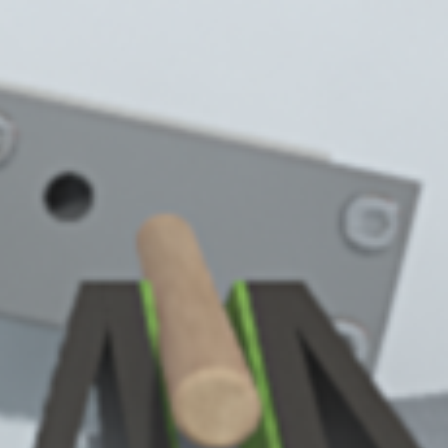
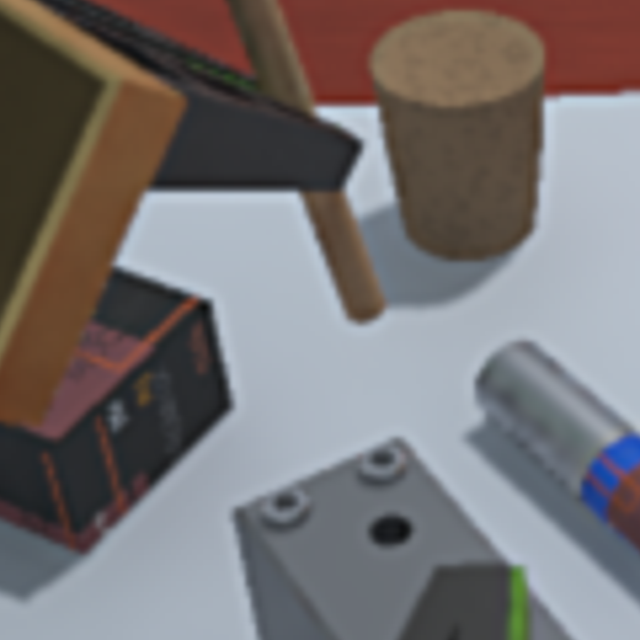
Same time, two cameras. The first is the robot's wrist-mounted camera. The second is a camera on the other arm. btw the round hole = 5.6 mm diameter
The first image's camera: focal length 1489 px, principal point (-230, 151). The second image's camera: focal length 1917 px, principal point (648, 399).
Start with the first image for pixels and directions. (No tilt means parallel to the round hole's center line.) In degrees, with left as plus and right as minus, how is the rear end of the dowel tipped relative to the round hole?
+11°

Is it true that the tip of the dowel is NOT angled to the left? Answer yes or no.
yes

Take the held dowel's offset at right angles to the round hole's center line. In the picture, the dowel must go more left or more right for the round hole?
More left

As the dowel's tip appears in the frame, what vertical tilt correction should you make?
Tip tilted down

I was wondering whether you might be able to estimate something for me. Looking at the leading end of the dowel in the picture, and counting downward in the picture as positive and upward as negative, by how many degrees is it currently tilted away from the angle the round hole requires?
-5°

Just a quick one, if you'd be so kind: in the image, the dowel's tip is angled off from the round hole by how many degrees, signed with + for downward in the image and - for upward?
-5°
